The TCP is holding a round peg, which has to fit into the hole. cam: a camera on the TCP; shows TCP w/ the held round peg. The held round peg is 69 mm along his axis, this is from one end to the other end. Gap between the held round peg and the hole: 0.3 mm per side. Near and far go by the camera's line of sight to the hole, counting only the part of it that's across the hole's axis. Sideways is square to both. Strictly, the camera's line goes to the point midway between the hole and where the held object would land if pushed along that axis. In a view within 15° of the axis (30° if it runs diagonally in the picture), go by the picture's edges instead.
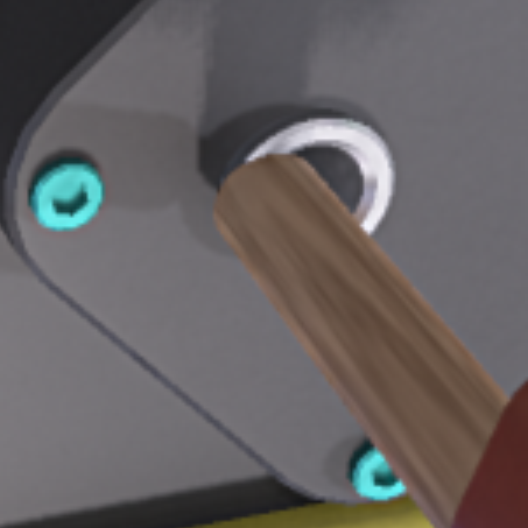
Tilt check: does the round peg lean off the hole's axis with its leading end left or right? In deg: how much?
3 degrees right

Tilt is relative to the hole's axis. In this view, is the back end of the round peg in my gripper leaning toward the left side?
Yes

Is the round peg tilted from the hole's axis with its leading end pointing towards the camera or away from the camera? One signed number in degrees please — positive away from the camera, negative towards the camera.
-1

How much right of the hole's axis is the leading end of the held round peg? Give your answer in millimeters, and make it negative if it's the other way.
-2.0

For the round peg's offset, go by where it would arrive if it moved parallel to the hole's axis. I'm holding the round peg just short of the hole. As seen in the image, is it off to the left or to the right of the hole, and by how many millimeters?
To the left, 2.0 mm

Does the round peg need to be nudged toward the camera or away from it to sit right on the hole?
Away from it

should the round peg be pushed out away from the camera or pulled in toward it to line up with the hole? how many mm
pushed out away from the camera, 3.5 mm

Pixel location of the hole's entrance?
(311, 200)

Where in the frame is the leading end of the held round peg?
(263, 198)

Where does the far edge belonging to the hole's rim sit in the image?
(343, 233)

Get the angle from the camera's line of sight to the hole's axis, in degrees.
33

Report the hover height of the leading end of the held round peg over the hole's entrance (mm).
1.6

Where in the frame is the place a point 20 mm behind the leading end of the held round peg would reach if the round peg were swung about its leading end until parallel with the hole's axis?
(392, 334)

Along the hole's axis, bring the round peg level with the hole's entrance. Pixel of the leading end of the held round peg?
(254, 188)
